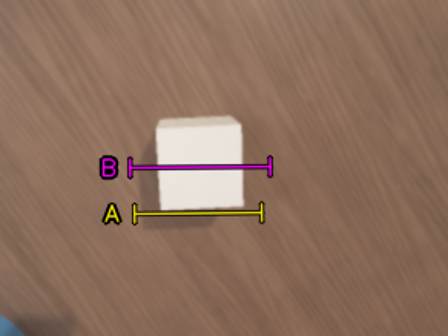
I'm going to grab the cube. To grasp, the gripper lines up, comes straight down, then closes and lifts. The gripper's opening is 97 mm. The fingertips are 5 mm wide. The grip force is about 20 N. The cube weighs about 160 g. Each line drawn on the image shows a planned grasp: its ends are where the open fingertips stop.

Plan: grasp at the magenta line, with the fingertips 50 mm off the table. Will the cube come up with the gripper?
Yes
